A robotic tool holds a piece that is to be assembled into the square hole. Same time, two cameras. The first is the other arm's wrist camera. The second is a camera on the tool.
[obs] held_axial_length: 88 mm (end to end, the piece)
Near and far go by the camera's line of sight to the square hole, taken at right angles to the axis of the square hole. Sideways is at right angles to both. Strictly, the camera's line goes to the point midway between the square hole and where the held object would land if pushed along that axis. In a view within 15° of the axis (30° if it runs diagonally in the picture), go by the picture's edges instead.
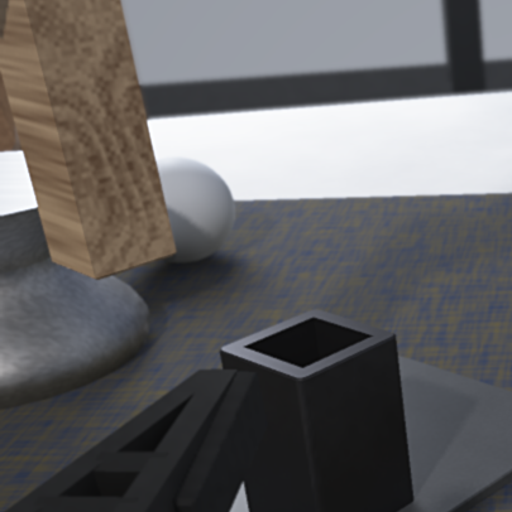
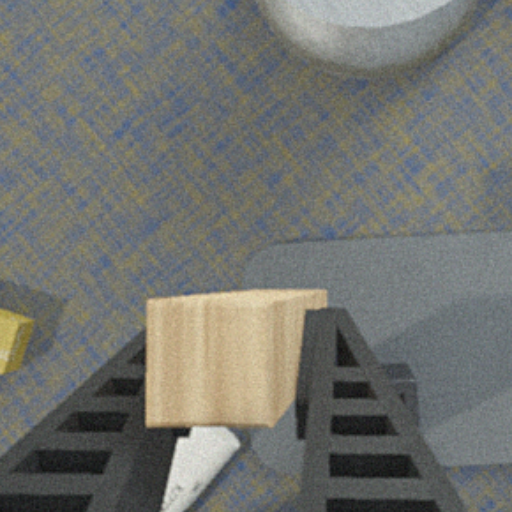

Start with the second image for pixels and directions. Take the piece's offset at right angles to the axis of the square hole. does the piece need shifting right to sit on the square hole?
yes
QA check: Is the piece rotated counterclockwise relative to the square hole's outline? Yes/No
No
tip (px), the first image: (115, 260)
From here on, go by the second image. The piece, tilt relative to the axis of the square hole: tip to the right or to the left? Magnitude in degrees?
right, 1.2°
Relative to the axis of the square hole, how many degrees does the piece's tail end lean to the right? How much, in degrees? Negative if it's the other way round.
-1.2
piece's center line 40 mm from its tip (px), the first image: (59, 34)
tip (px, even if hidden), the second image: (293, 323)
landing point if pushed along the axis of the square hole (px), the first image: (132, 339)
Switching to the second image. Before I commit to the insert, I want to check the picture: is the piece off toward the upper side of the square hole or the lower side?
It's off toward the upper side in the picture.
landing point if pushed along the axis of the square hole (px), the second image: (299, 319)
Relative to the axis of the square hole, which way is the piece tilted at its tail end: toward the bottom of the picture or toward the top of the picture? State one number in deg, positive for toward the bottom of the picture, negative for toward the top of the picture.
-0.5
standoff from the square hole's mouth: 16 mm
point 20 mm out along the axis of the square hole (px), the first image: (293, 238)
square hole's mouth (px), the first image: (308, 341)
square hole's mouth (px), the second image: (373, 427)
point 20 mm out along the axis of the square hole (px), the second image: (374, 444)
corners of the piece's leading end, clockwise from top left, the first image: (58, 264), (131, 242), (171, 256), (97, 280)
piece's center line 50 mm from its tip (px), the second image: (259, 339)
